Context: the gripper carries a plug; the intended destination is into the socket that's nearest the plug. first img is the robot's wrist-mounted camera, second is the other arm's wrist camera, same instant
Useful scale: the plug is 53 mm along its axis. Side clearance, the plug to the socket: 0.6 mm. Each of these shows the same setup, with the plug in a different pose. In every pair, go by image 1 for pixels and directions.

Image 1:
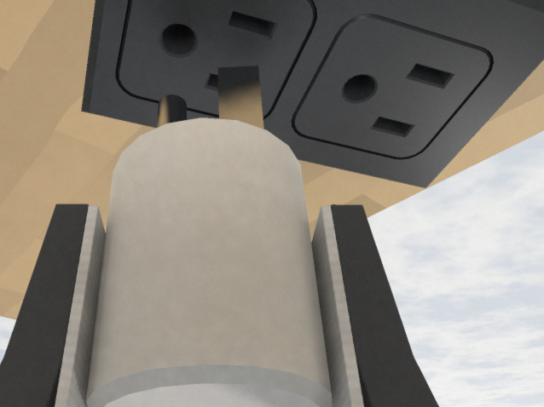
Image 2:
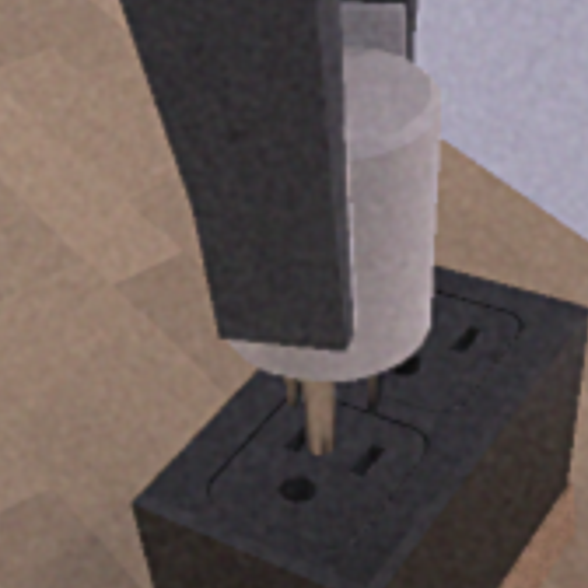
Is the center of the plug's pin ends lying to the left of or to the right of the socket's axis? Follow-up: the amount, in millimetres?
0.6 mm left
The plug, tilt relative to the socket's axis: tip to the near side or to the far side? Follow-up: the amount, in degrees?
2.0° to the near side

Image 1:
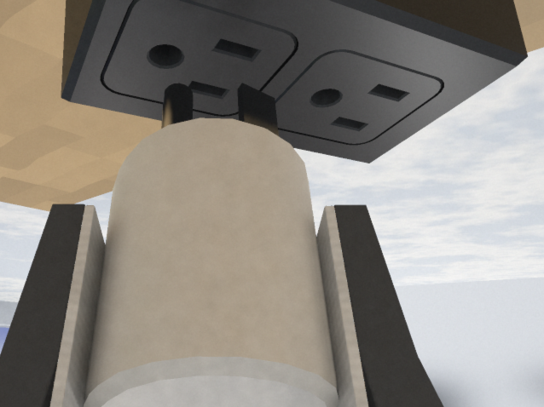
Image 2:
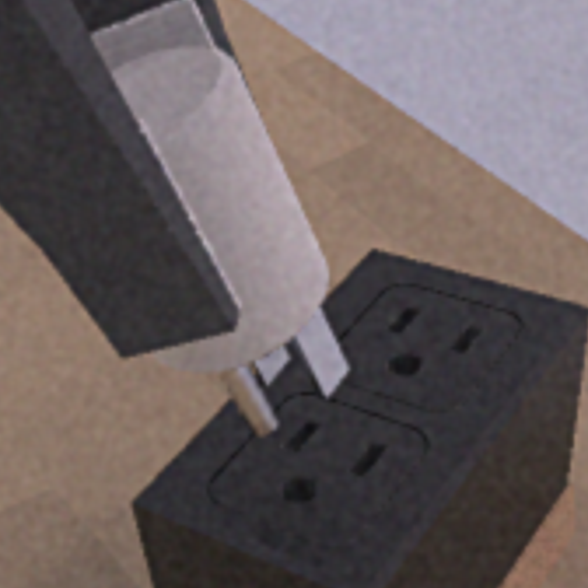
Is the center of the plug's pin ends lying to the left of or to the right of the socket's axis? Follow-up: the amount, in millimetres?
2.2 mm right
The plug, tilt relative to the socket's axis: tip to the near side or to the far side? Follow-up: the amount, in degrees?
17.4° to the far side

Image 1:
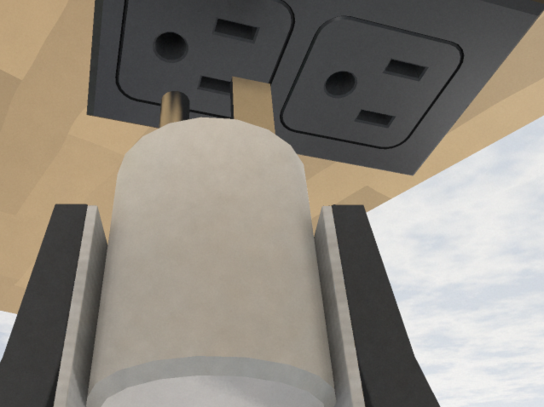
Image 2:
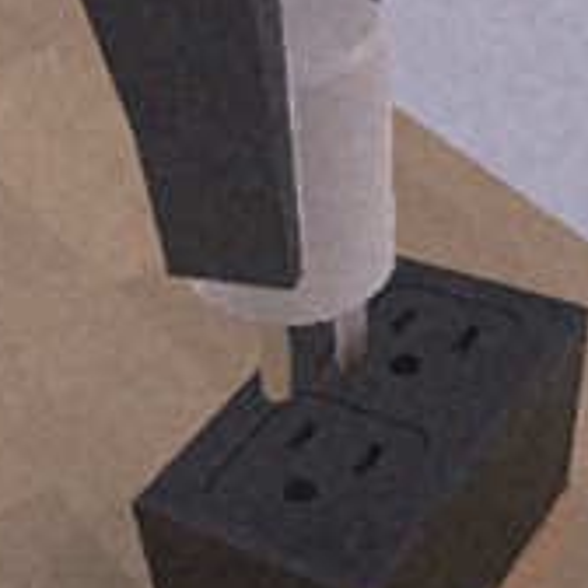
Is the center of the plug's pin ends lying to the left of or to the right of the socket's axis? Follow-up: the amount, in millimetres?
1.7 mm right
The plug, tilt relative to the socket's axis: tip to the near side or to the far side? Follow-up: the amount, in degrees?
0.0°

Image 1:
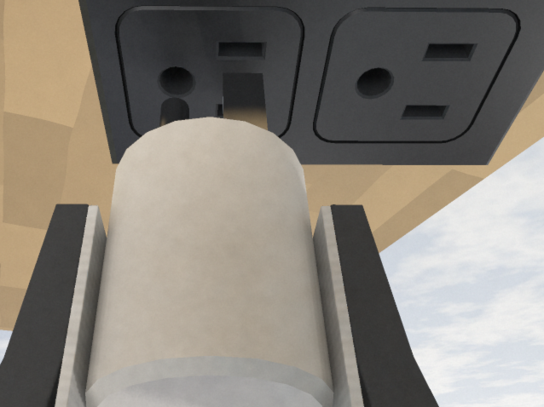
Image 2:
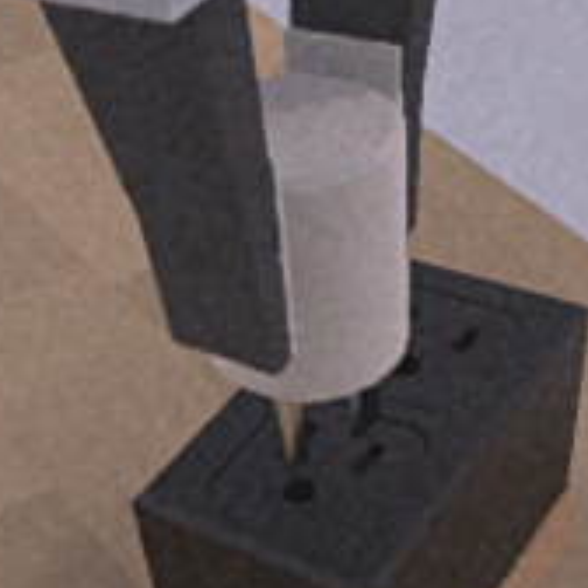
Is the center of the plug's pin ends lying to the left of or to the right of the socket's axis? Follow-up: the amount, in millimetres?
0.0 mm
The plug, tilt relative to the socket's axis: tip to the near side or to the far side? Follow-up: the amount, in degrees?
0.0°
